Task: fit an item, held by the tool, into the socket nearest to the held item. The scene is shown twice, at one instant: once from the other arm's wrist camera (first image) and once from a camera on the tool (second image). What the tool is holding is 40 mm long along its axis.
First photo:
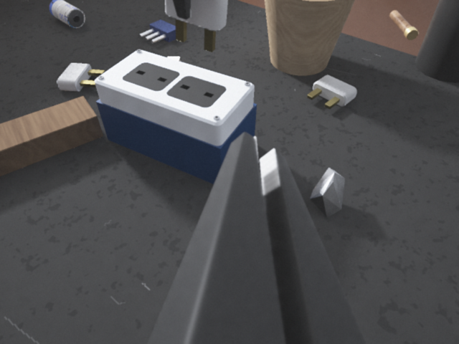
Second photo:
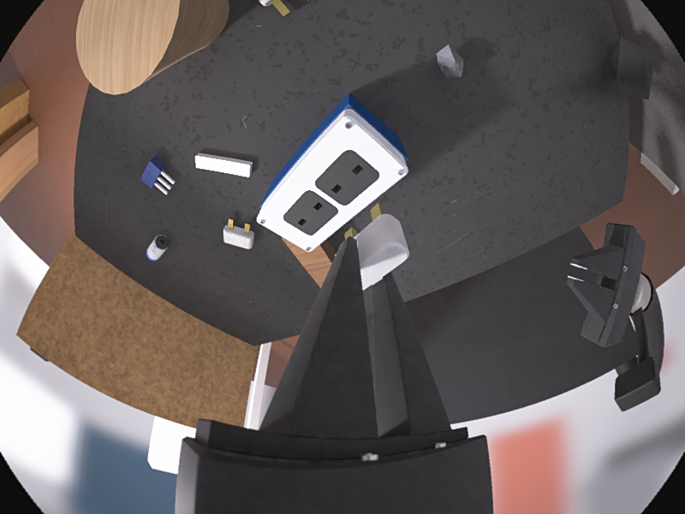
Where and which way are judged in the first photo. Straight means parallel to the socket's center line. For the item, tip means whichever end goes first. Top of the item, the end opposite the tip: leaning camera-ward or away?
Camera-ward
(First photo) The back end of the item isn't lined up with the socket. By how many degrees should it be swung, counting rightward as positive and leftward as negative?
-4°
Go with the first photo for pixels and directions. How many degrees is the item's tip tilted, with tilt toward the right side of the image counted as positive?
-4°
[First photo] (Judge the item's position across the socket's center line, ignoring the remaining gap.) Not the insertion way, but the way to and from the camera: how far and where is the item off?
11 mm too close to the camera
